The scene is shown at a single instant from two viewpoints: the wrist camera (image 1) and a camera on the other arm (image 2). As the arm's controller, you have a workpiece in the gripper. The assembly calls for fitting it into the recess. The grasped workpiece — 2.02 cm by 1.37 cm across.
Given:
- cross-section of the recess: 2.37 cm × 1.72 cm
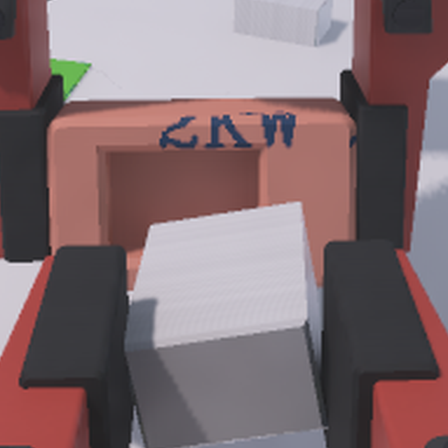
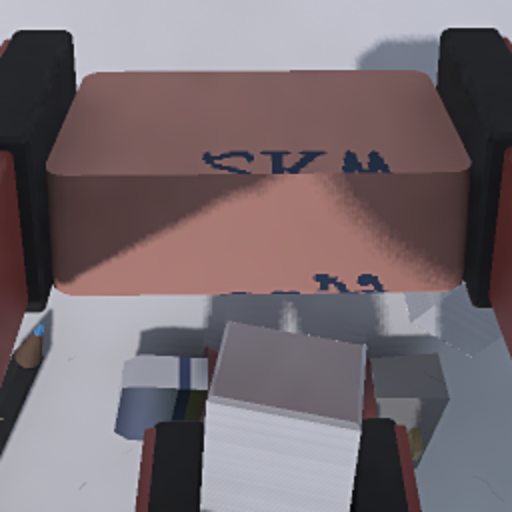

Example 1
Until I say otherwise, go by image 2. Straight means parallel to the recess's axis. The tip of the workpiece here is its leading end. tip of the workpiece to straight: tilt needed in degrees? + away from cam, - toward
+8°
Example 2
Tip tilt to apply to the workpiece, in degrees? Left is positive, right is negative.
+4°
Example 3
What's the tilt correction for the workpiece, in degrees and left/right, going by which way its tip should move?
4° left
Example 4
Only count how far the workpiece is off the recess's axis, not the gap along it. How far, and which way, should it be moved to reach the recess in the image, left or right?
7 mm left
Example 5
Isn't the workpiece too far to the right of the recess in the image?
Yes
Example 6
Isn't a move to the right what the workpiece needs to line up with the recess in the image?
No
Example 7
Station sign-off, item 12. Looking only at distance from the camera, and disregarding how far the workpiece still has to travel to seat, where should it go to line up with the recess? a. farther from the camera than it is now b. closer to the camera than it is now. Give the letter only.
b
